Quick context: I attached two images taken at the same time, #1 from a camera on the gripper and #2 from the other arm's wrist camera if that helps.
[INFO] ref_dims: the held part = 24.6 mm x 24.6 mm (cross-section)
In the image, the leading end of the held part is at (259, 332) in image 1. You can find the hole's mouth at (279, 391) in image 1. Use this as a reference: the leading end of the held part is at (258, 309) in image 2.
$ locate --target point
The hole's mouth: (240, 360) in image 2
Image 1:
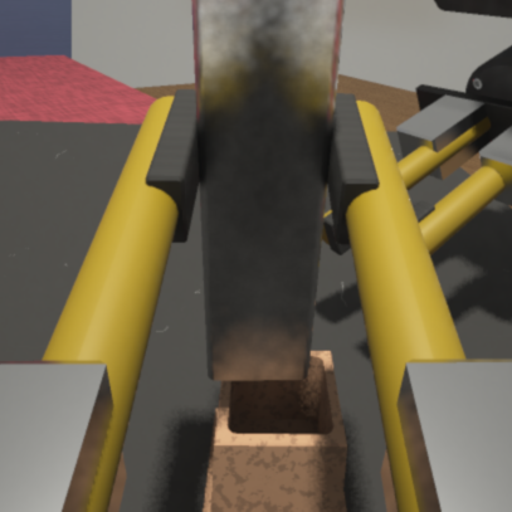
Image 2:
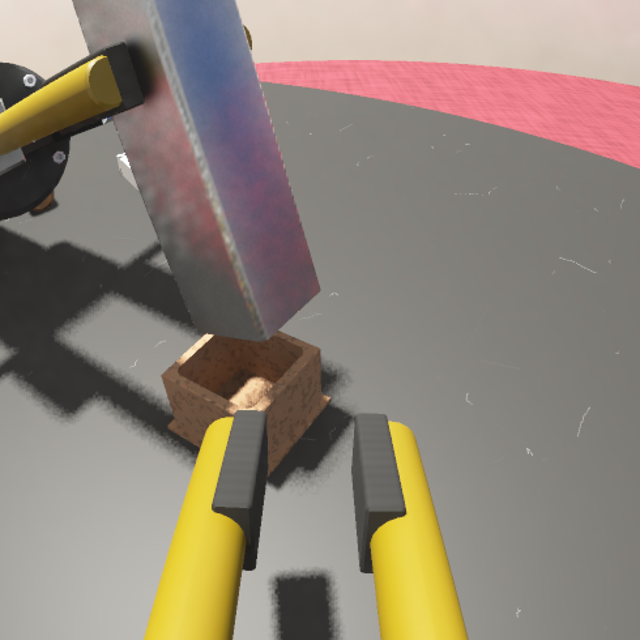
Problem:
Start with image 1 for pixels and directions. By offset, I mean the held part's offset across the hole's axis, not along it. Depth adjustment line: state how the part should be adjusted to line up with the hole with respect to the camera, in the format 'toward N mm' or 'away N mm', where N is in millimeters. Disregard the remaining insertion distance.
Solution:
toward 3 mm
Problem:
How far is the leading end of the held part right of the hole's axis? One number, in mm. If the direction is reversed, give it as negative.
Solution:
-6
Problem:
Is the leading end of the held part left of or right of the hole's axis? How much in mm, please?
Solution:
6 mm left
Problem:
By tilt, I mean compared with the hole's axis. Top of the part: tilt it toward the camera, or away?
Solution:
Away
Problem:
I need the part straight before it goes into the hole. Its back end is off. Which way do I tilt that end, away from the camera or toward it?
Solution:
Away from the camera.
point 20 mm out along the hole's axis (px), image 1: (284, 320)
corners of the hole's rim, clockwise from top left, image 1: (233, 354), (322, 356), (334, 434), (226, 433)
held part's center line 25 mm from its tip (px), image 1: (261, 263)
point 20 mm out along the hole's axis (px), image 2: (231, 301)
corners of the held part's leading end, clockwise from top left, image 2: (193, 332), (252, 283), (323, 288), (265, 342)
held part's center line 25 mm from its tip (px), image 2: (226, 219)
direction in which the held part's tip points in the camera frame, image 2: [0.23, 0.79, 0.57]
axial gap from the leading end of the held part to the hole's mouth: 14 mm
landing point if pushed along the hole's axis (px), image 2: (262, 351)
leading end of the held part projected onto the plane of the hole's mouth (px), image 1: (256, 382)
